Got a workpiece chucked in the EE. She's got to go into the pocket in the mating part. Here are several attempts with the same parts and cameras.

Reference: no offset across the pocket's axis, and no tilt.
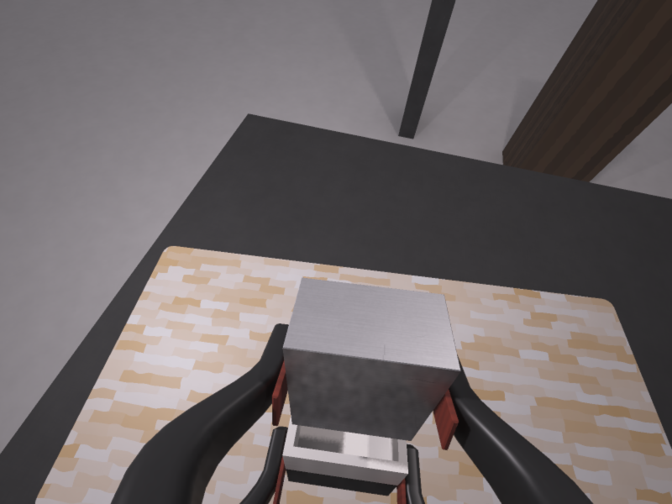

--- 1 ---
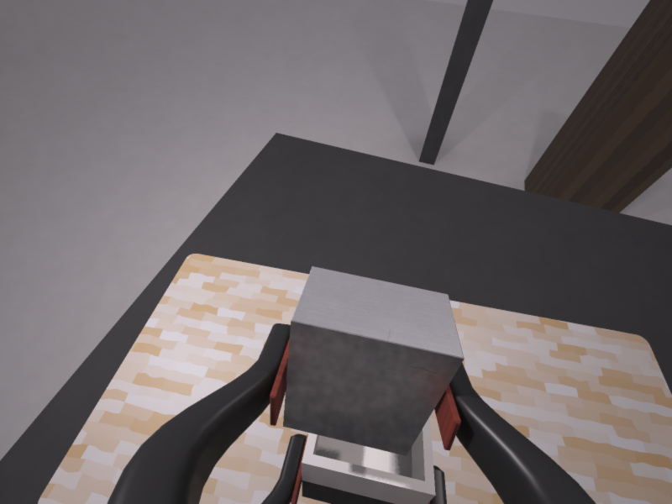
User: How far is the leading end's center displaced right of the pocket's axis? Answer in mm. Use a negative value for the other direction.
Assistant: -11.3
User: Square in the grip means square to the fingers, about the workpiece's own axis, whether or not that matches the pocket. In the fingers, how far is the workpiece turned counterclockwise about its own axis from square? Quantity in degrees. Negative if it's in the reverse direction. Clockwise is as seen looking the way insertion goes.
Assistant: -3.3
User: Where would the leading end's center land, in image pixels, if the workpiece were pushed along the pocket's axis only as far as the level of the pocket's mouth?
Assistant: [343, 431]

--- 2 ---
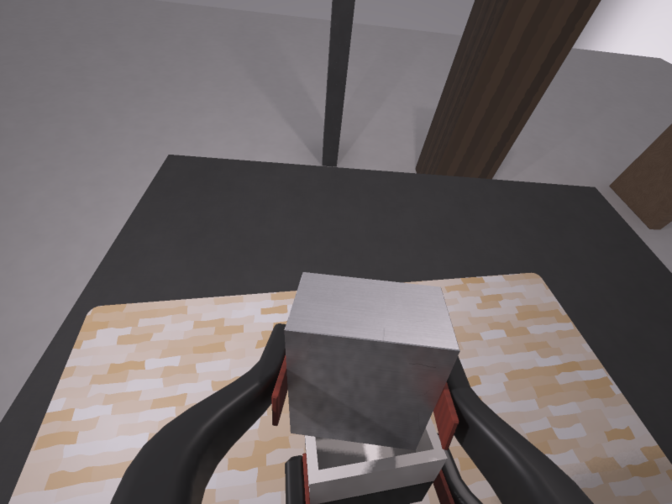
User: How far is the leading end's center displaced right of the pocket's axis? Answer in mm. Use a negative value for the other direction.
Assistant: -7.0
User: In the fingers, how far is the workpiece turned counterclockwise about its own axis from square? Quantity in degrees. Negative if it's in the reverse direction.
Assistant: -0.1
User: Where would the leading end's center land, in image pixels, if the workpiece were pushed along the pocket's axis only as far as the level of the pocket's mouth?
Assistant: [351, 423]

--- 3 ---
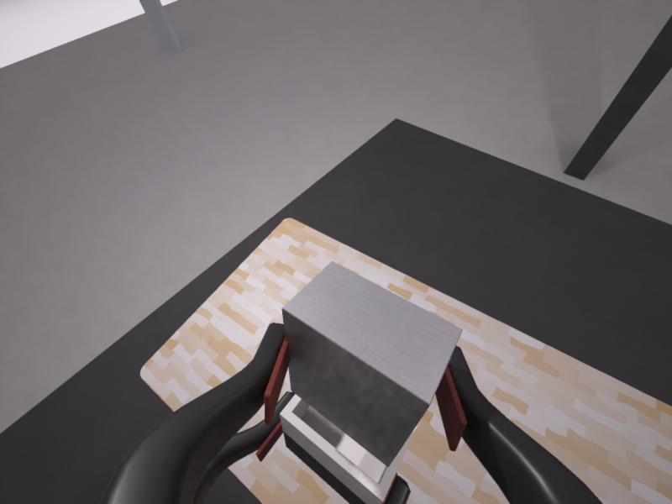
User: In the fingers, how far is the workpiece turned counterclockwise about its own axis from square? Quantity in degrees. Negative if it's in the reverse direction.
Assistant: -28.6
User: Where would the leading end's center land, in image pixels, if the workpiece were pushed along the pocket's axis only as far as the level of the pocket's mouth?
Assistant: [348, 418]

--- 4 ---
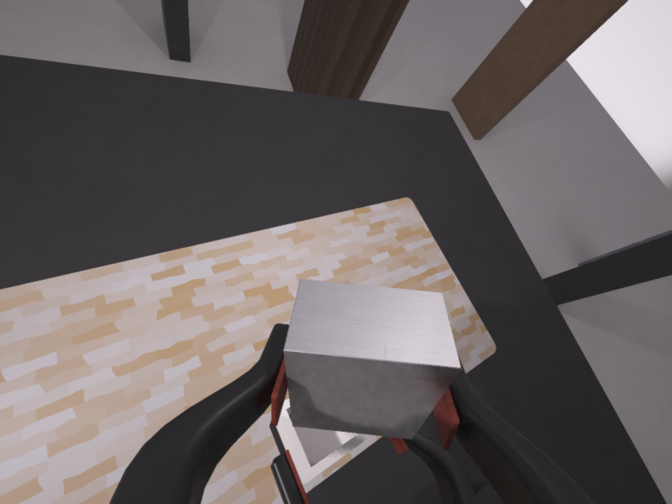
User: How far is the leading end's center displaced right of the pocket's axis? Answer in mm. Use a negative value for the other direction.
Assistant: -2.1
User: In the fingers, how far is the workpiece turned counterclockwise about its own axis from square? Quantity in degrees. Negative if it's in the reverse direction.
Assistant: 1.6
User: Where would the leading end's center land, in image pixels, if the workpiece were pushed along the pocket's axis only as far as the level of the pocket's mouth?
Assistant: [335, 416]
